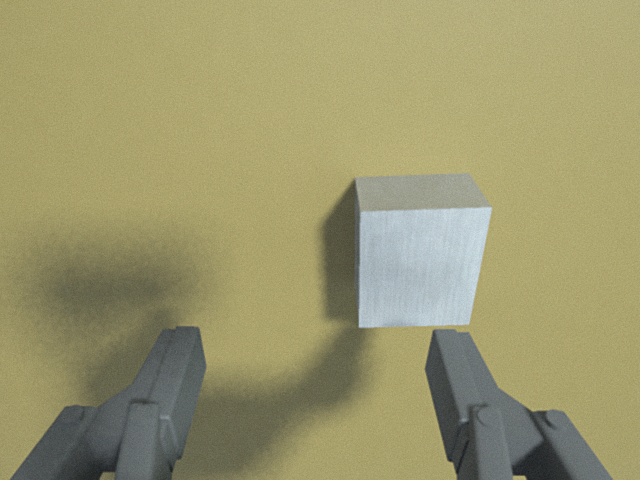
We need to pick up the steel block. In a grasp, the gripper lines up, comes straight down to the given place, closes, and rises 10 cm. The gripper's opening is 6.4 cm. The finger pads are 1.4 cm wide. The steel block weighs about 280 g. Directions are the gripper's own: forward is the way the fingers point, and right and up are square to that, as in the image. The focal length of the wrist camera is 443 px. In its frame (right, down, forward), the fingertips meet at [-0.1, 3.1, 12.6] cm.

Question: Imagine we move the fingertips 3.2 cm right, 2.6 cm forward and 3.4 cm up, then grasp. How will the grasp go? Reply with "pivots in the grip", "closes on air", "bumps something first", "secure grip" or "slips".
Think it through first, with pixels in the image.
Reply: Open fingertips: [317, 197] and [536, 200]
Their height above the table: 1.4 cm
Way in: clear.
The fingers overlap it by 0.8 cm from their tips.
Width at the pads: 3.6 cm
Once gripped, the pads press on it head-on.
Weight: about 280 g
Center of mass: [412, 251], 2.0 cm horizontally from the middle of where it's gripped
The pads can hold that.
Answer: secure grip

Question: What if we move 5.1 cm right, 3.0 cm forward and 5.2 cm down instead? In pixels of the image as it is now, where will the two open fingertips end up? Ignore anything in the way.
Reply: [362, 383] and [518, 385]

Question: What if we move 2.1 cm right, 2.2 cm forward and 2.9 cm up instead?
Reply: [278, 219] and [498, 222]
